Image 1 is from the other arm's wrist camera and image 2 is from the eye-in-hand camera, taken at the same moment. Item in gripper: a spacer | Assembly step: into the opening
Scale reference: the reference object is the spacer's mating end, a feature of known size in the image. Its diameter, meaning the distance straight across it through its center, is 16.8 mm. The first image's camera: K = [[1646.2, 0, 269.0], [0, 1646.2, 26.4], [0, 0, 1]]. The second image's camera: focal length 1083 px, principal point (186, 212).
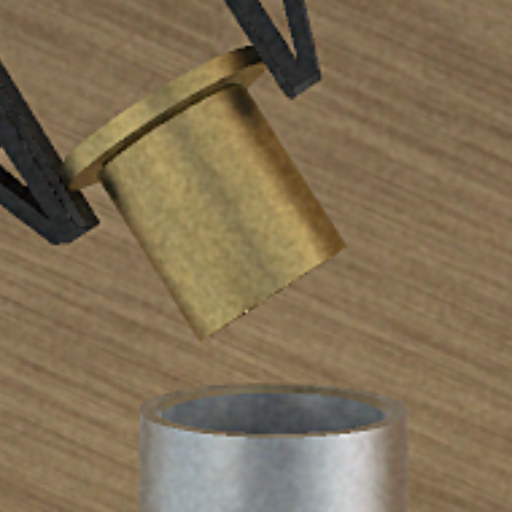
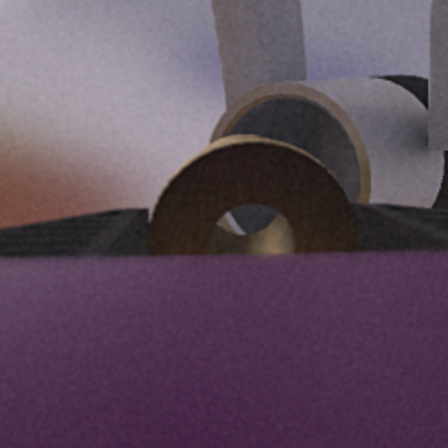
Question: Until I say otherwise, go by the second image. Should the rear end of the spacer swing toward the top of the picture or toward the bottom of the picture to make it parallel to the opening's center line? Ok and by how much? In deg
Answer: up, 13 degrees

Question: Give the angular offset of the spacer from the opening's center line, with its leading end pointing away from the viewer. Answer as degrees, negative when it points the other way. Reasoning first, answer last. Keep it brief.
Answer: Leading end at (244, 199)
20 mm back along its center line: (252, 242)
If it were straight, that would be at (152, 221)
The difference has a component of 76.0 px toward the viewer
At about 7.53 px/mm, that's 76.0 / 7.53 = 10.1 mm
Its rear end leans asin(10.1 / 20) = 30° that way, so its leading end points away from the viewer
=> 30

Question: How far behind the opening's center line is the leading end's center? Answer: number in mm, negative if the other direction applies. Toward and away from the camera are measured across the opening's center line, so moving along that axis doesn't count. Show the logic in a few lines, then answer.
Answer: The second image: leading end at (244, 199), opening at (284, 177)
The first image: leading end at (273, 294), opening at (273, 408)
Let g be the gap along the axis, d the offset away from the second image's camera, and s the offset downward in the second image
s ≈ 1.8 mm
In the second image it looks 5.4 mm out along the axis: 0.49 g + 0.87 d - 0.01 s = 5.4
In the first image it looks 10.6 mm out along the axis: 0.98 g + 0.04 d + 0.19 s = 10.6
Solving: g = 10.5 mm, d = 0.3 mm
=> 0.3
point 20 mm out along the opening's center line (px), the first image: (274, 195)
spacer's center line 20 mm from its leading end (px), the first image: (163, 118)
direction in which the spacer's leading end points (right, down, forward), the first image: [0.54, 0.83, -0.15]
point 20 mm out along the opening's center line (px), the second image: (202, 194)
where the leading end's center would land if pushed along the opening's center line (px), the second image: (284, 190)
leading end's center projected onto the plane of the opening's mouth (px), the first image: (273, 404)
